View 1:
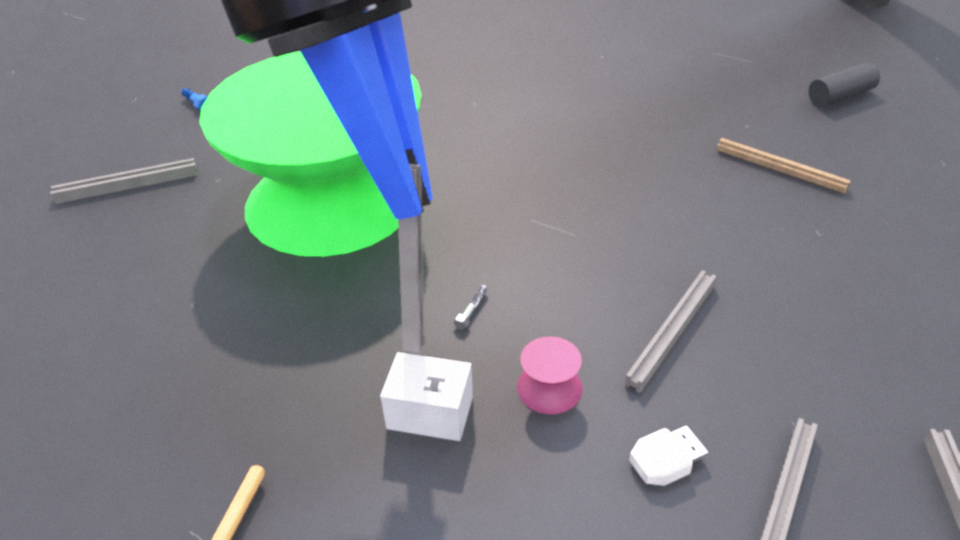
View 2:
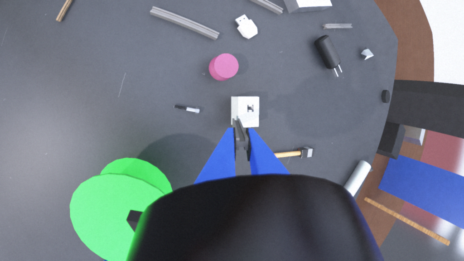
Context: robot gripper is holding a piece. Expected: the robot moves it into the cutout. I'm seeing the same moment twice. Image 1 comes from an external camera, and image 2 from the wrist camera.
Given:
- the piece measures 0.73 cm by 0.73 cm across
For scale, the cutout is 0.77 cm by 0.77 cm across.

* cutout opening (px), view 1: (434, 384)
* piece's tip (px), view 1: (413, 347)
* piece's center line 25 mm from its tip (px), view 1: (412, 293)
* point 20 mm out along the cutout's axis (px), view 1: (431, 351)
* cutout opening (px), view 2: (250, 108)
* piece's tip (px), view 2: (235, 121)
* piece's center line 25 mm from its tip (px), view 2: (237, 126)
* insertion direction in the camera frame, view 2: [-0.31, -0.18, 0.93]
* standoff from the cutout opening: 1.4 mm
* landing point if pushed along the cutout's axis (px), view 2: (235, 121)
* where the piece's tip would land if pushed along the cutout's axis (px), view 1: (414, 349)

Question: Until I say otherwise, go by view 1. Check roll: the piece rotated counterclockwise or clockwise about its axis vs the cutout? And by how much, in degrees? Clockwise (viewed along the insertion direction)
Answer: 1.8° clockwise

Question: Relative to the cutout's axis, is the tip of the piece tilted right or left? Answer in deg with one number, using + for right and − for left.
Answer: -4.5

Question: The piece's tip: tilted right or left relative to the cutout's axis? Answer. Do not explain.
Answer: left

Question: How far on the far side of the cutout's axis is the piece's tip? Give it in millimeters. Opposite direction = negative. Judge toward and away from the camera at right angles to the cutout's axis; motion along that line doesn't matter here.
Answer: 20.2

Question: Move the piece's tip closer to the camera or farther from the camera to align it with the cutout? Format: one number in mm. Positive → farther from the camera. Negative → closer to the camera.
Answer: -20.2

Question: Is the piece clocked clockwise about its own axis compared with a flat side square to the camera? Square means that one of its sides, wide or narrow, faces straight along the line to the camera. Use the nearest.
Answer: yes

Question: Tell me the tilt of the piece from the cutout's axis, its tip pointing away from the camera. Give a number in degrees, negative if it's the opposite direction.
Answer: -16.8

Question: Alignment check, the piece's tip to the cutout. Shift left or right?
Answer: right
